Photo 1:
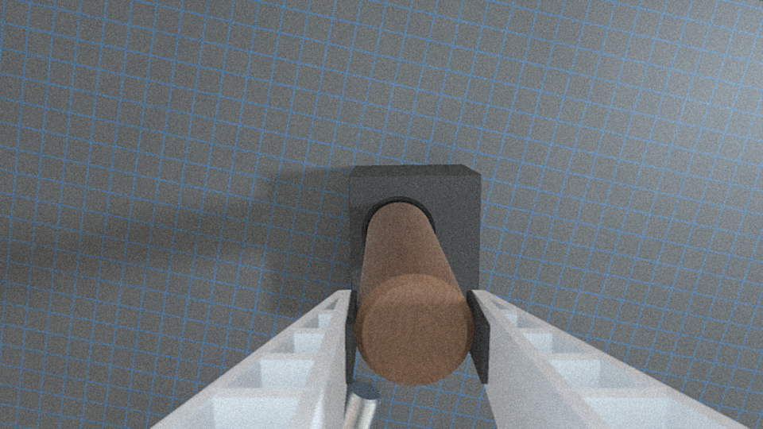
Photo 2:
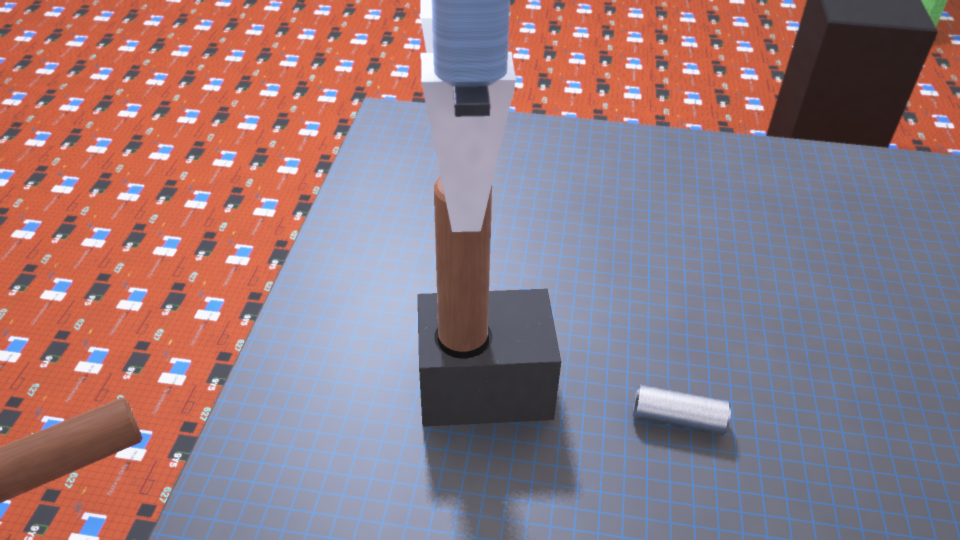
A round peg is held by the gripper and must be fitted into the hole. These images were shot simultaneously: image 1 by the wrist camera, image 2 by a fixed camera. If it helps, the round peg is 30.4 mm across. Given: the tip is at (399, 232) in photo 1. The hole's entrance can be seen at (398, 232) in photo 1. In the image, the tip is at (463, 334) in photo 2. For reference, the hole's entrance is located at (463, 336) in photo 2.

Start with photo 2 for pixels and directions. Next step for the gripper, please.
It's lined up and straight, so push it straight in.
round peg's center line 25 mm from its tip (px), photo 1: (401, 245)
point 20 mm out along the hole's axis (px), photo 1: (399, 242)
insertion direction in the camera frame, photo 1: [0.00, -0.18, 0.98]
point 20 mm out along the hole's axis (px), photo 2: (463, 314)
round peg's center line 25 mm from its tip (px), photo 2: (463, 306)
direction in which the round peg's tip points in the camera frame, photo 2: [-0.01, 0.73, 0.69]
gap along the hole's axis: 1.3 mm
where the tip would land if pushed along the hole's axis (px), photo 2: (463, 336)
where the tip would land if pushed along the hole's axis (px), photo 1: (399, 232)
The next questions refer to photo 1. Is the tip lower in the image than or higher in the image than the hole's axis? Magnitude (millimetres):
0.2 mm higher
